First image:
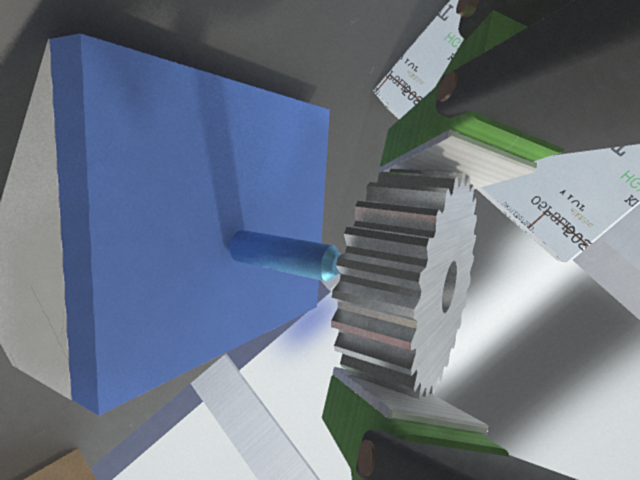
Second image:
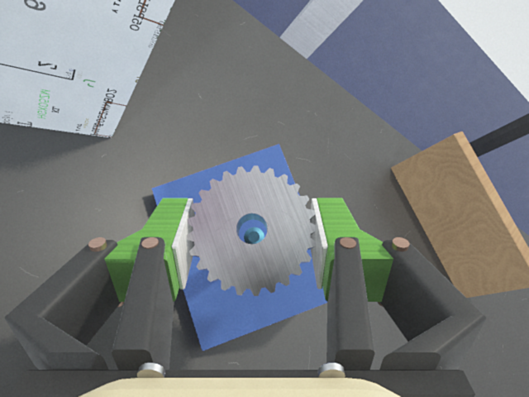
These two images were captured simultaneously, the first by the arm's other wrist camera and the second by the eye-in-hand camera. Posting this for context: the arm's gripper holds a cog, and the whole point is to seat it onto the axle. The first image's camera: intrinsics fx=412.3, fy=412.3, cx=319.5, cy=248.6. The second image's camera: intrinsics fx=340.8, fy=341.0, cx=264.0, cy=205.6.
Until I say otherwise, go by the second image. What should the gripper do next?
It's lined up and straight, so slide it straight on.
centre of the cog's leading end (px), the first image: (382, 273)
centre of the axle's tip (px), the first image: (337, 264)
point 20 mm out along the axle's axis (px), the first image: (425, 281)
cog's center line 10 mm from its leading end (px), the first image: (429, 282)
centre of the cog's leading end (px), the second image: (253, 233)
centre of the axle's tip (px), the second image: (253, 236)
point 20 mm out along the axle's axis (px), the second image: (252, 230)
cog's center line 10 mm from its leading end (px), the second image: (252, 230)
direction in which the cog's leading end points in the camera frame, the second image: [-0.01, 0.20, 0.98]
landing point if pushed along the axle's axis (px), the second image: (253, 236)
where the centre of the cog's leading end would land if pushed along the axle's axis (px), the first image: (337, 264)
